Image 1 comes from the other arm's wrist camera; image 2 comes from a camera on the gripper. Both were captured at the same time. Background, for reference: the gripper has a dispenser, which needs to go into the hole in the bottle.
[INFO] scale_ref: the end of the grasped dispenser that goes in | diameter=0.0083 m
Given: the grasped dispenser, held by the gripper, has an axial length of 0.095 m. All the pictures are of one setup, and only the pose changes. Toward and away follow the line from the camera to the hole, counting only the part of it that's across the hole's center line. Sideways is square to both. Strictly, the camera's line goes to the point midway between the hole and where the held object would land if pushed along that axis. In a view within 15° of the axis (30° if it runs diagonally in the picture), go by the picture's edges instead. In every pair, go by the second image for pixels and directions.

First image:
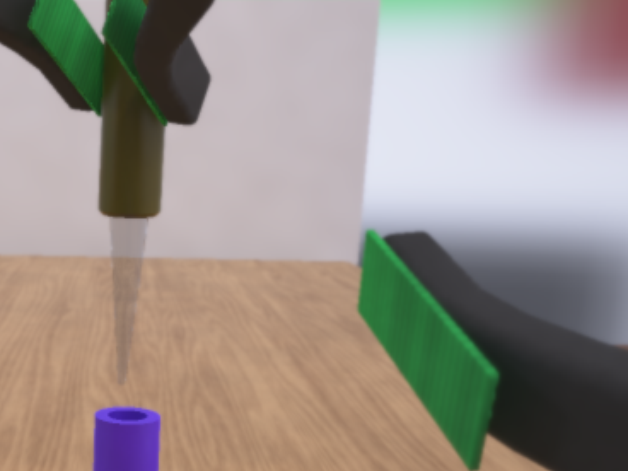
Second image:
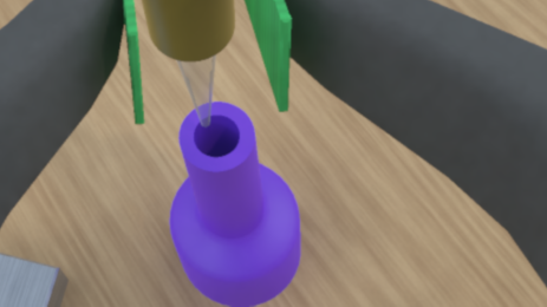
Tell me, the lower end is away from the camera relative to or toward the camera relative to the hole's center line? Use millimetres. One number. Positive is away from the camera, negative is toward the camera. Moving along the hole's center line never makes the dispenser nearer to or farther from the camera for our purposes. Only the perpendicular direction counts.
0

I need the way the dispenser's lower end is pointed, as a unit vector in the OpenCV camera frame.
[0.14, 0.50, 0.85]

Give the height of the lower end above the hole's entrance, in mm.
7 mm

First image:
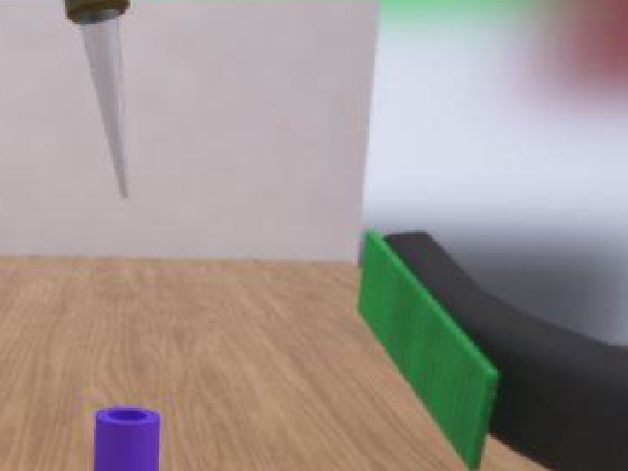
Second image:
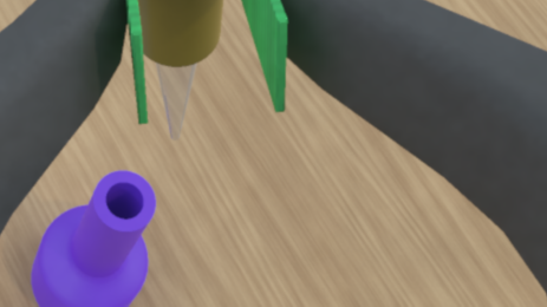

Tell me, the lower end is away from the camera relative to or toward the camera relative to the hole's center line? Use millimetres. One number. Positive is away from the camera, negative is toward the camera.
-4

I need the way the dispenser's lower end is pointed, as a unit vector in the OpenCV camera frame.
[0.05, 0.54, 0.84]

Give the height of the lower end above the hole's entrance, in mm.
48 mm

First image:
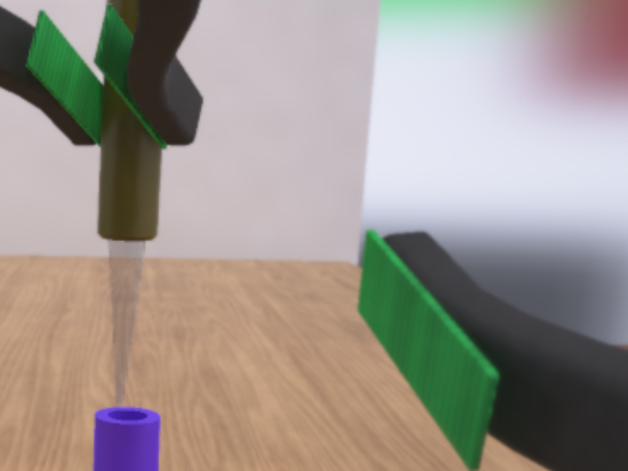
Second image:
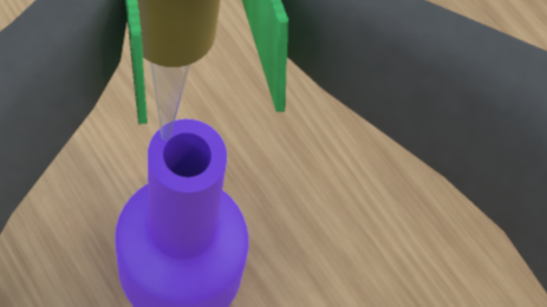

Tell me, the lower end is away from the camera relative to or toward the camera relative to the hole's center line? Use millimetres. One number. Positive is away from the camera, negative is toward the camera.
3

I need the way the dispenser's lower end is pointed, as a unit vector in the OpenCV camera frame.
[0.02, 0.54, 0.84]

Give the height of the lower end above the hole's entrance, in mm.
2 mm

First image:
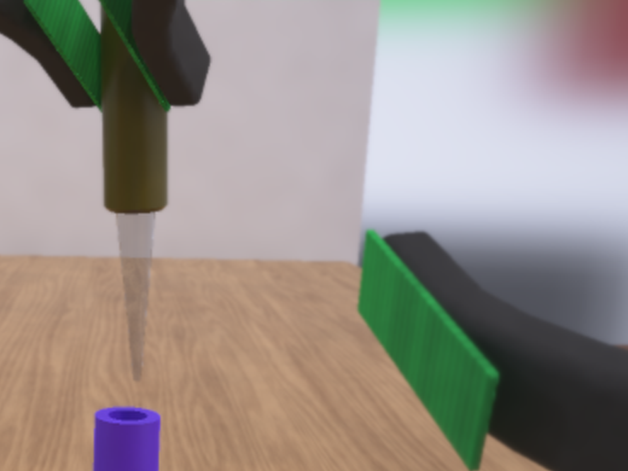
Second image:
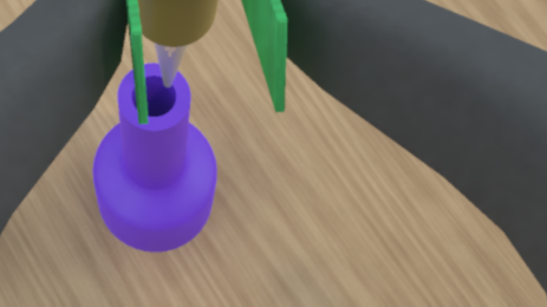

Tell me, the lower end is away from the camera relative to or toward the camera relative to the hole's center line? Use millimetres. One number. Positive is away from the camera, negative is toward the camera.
-1

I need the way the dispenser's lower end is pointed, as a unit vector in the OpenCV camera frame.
[0.03, 0.39, 0.92]

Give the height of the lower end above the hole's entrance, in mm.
9 mm

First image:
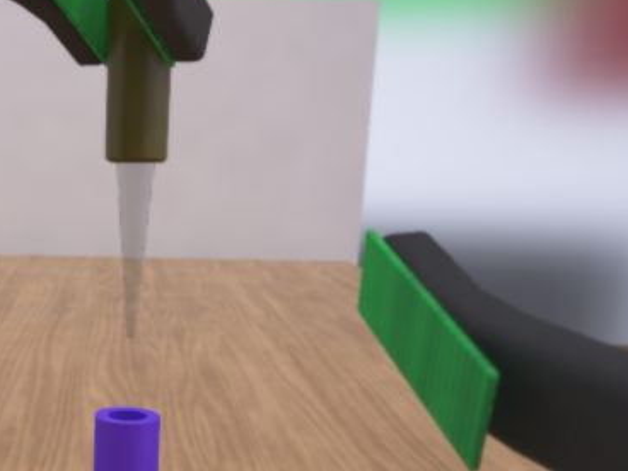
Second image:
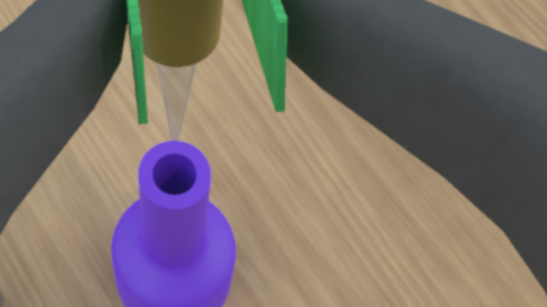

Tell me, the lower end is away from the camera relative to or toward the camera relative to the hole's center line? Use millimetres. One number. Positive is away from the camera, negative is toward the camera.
0

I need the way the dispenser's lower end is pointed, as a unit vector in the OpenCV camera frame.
[0.05, 0.54, 0.84]

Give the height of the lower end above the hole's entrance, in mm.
18 mm

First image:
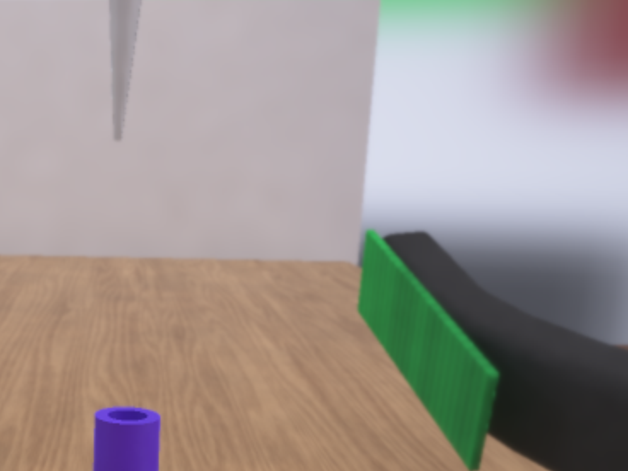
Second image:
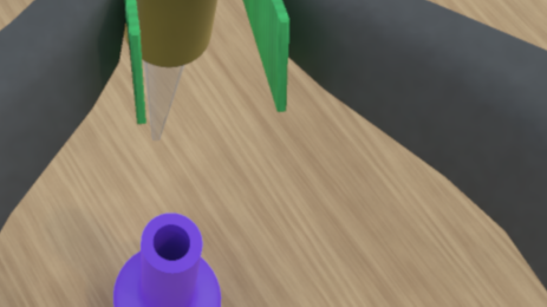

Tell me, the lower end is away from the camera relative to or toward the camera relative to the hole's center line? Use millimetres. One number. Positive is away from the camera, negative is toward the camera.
-1

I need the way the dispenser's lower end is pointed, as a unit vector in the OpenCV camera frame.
[-0.01, 0.55, 0.84]

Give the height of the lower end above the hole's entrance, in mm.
60 mm
